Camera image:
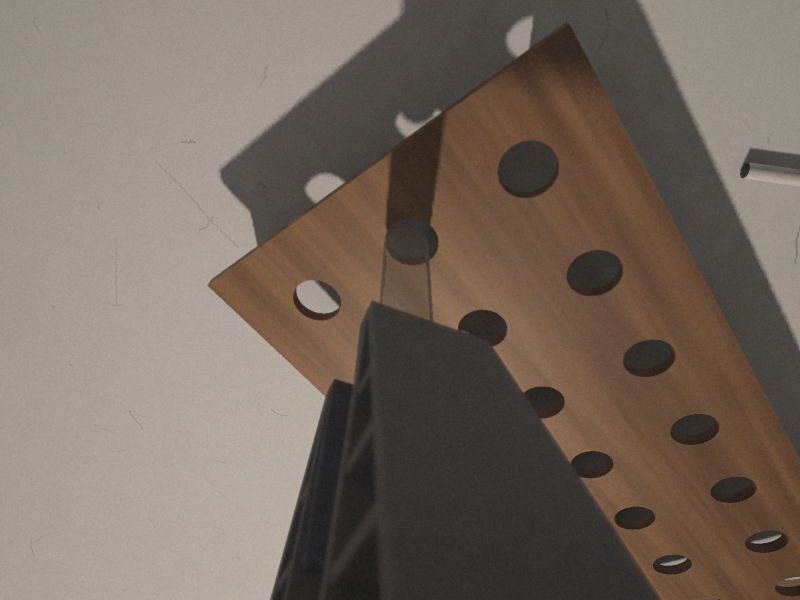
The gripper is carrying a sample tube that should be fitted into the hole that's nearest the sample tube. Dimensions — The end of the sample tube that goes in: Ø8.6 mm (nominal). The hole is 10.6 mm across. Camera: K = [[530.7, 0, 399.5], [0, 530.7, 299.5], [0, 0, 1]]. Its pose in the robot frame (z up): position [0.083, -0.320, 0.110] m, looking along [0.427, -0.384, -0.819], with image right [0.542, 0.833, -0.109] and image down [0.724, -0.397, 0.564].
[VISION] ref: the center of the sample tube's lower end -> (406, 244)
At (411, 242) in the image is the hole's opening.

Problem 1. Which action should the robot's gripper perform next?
Tilt the sample tube's back end 6° left, pivoting on its tip. Move the sample tube 1.0 mm right. Then guide it straight in.
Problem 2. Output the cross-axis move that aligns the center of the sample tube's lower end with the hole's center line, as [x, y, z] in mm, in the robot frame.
[0.8, 0.6, 0.0]
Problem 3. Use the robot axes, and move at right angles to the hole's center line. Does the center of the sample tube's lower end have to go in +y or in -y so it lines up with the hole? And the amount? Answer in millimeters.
+y, 0.6 mm
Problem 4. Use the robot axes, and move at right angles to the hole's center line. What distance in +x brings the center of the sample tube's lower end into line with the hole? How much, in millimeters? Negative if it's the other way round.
0.8
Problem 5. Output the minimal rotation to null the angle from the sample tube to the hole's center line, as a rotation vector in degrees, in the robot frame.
[4, -4, 0]
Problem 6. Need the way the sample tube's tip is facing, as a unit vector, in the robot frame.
[-0.07, -0.07, -1.00]
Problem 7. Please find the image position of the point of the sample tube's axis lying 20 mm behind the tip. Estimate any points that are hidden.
(405, 305)
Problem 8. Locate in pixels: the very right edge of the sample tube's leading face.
(425, 247)
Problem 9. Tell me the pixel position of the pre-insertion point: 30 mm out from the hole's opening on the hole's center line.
(393, 337)
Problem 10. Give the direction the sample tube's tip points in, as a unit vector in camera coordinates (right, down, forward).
[0.01, -0.58, 0.81]
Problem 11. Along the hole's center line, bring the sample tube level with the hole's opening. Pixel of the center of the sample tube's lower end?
(406, 240)
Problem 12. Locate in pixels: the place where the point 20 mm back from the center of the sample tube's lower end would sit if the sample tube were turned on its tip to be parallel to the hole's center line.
(393, 303)
